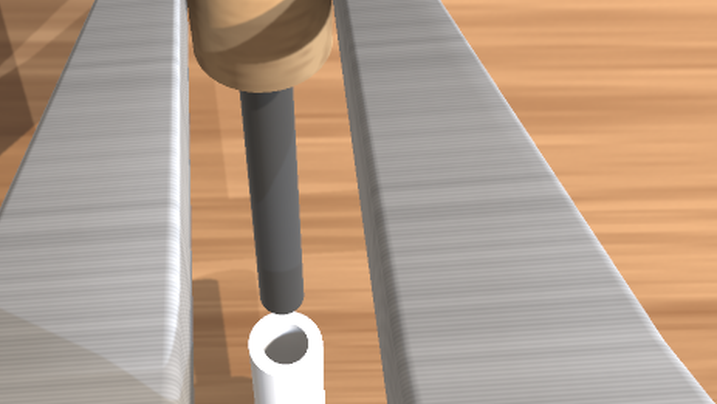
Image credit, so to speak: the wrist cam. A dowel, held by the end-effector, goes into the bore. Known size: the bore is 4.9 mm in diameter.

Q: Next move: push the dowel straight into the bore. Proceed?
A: Yes. It's lined up and straight, so guide it straight in.

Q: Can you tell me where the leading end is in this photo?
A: [281, 295]

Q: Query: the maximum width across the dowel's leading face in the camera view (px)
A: 44 px

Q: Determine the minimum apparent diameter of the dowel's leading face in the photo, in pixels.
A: 38 px

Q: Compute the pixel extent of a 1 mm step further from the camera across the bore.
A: 8.4

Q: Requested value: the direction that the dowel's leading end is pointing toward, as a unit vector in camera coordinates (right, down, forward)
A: [0.07, 0.72, 0.69]

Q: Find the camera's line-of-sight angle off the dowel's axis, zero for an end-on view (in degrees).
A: 31.9 degrees

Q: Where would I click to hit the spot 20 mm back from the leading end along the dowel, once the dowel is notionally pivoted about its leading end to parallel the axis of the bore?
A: [273, 174]

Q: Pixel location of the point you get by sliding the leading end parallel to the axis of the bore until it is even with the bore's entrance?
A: [285, 345]
